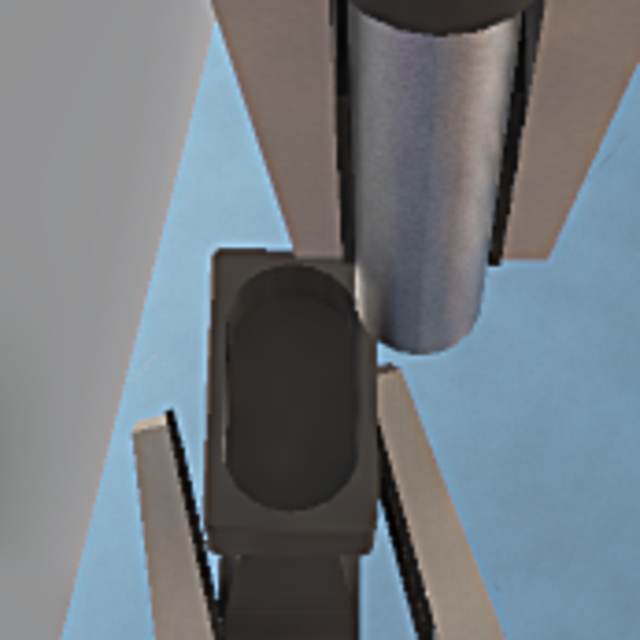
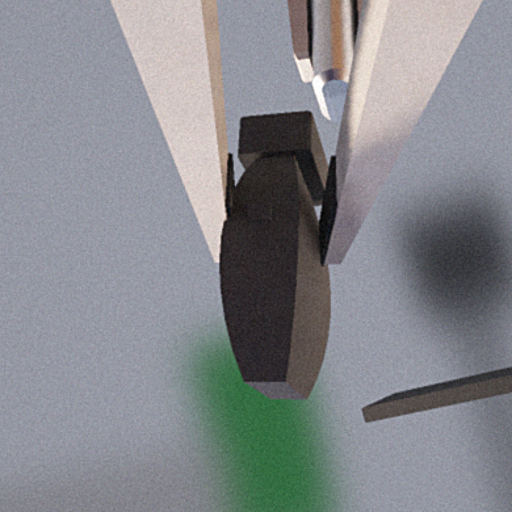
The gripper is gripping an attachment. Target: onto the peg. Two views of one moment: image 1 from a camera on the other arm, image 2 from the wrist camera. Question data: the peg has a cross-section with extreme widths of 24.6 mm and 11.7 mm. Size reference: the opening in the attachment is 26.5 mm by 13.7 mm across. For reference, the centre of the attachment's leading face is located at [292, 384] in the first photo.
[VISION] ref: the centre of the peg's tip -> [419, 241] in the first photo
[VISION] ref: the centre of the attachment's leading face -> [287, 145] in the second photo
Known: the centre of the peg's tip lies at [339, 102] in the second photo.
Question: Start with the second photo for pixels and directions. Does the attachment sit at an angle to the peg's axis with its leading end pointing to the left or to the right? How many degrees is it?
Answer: 3° right
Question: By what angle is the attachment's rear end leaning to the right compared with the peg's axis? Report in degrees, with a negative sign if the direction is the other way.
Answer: -3
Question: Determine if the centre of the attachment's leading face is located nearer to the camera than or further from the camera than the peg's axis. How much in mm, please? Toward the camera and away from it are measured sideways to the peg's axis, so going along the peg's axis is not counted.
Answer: 6.5 mm nearer
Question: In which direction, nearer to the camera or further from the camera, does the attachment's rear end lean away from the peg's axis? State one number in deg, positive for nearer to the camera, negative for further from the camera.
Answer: 0
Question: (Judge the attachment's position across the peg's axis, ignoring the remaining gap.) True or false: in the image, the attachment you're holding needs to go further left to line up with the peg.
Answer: False
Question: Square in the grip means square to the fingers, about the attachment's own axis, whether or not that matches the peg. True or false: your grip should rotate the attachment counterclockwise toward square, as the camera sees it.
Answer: False
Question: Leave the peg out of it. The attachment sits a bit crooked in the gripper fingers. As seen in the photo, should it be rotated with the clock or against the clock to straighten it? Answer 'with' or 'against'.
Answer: with
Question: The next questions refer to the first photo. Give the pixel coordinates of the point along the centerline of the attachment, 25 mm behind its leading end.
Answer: [291, 458]
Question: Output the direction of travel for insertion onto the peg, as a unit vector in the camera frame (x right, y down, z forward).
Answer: [0.01, -0.38, -0.92]
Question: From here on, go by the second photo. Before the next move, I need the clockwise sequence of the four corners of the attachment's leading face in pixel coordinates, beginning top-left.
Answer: [238, 116], [311, 109], [330, 170], [268, 175]
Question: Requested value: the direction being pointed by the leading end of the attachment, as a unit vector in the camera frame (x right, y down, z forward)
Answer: [0.05, -0.95, 0.32]
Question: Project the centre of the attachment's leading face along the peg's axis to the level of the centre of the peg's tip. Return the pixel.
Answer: [287, 90]
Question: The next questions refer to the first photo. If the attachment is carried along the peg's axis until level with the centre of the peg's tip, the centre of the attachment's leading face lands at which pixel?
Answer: [284, 325]
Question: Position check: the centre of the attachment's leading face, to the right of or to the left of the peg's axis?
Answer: left
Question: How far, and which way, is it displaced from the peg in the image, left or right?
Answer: 12.9 mm left
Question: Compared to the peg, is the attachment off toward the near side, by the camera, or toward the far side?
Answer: Toward the near side, 8.1 mm.
